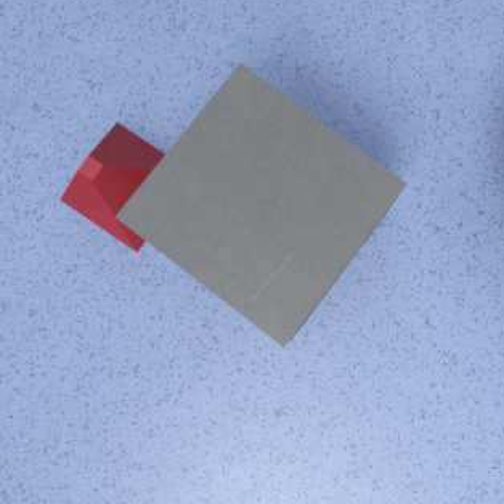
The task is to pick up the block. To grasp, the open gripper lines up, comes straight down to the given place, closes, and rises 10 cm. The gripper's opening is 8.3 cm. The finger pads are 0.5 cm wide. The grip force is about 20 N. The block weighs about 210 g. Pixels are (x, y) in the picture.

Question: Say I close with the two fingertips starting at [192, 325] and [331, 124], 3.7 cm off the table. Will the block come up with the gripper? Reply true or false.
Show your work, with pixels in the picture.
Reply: Way in: clear.
The fingers overlap it by 2.3 cm from their tips.
Width at the pads: 6.0 cm
Once gripped, the pads press on it head-on.
Weight: about 210 g
Center of mass: [272, 214], 0.1 cm horizontally from the middle of where it's gripped
The pads can hold that.
Answer: true
